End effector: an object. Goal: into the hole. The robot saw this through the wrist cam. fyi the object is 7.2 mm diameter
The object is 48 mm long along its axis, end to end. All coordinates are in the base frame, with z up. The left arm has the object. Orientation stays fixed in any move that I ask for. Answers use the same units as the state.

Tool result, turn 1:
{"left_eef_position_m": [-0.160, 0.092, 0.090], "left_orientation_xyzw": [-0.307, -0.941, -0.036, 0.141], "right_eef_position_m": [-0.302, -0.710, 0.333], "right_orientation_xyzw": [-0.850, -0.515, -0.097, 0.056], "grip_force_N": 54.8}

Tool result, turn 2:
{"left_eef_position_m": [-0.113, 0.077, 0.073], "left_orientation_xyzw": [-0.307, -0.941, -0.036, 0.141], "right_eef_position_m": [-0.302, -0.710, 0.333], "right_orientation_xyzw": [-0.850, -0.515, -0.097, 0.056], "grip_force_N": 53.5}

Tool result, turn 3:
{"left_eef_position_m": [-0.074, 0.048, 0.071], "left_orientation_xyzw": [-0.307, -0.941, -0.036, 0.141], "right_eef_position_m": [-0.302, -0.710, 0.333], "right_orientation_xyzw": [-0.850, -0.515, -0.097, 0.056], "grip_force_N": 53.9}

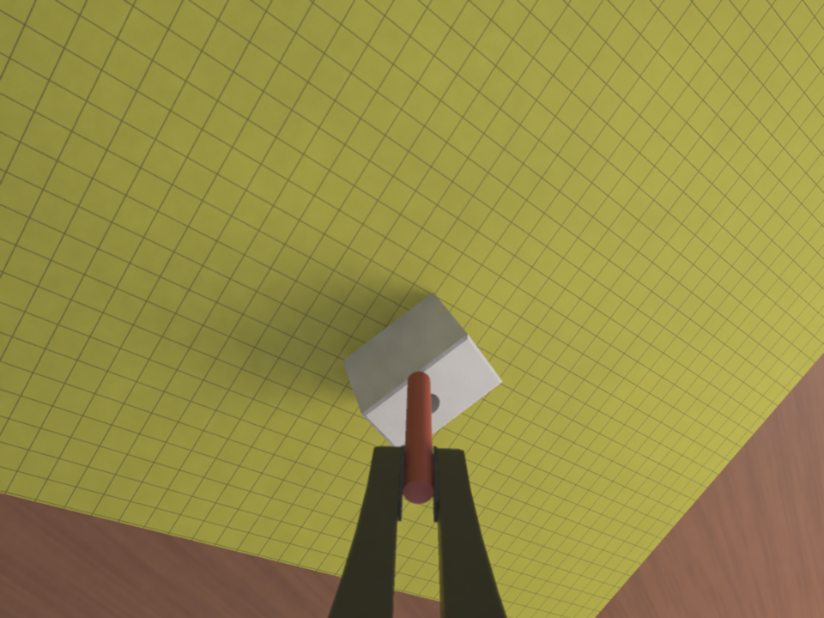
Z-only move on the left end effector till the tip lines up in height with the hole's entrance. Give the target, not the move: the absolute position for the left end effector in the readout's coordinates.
[-0.074, 0.048, 0.064]
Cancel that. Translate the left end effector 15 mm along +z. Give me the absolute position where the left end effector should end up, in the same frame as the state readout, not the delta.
[-0.074, 0.048, 0.086]
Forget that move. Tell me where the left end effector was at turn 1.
[-0.160, 0.092, 0.090]
